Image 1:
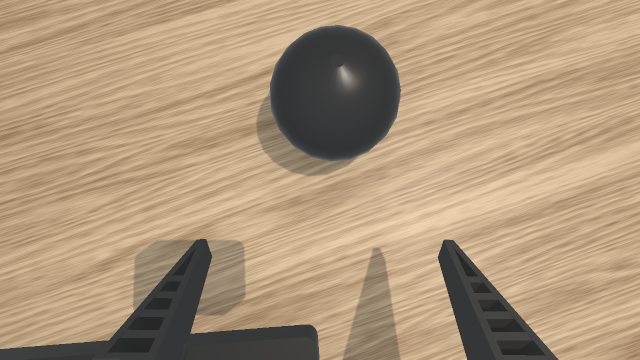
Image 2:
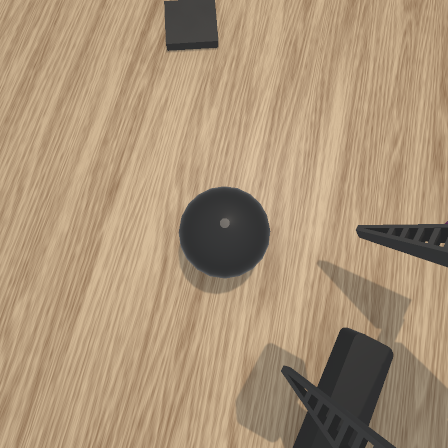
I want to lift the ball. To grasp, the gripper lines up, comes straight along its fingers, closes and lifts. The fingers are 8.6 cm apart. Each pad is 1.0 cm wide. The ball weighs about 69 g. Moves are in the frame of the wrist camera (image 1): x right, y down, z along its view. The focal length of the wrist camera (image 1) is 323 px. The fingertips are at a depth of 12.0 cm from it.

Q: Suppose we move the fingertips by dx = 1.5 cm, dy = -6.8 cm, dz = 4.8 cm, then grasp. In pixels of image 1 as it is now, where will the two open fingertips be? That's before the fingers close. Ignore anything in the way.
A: [269, 99] and [434, 98]

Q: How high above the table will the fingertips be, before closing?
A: 1.5 cm

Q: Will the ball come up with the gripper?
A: Yes

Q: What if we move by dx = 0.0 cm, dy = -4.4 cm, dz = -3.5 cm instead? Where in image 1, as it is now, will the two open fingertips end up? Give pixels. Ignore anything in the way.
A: [163, 110] and [491, 109]

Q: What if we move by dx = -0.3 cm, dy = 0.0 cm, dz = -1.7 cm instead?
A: [180, 259] and [449, 259]
